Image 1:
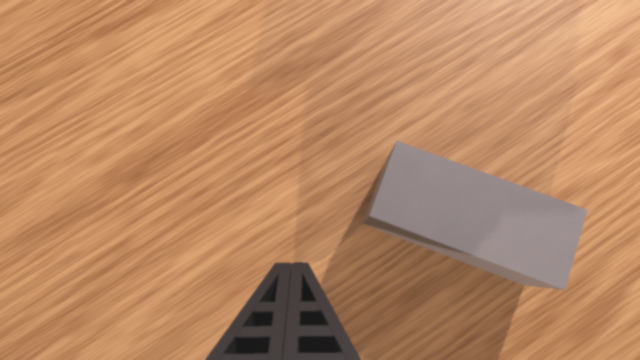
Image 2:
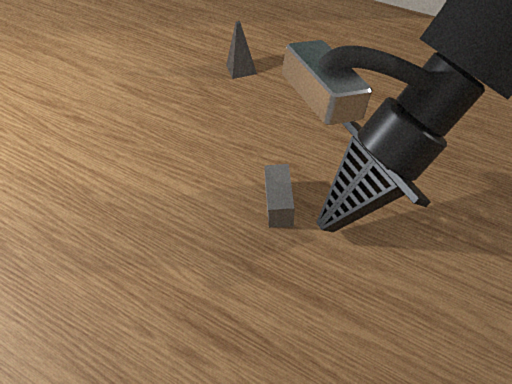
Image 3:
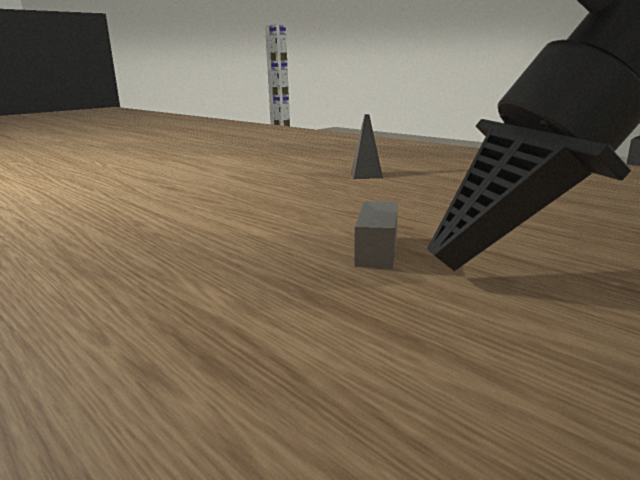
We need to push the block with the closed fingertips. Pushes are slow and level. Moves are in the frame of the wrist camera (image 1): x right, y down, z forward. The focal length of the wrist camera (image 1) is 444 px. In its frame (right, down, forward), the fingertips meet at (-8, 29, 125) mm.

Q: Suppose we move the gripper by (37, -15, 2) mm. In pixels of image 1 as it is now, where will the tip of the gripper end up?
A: (423, 228)

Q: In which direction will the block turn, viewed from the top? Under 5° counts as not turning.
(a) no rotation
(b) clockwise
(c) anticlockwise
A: b
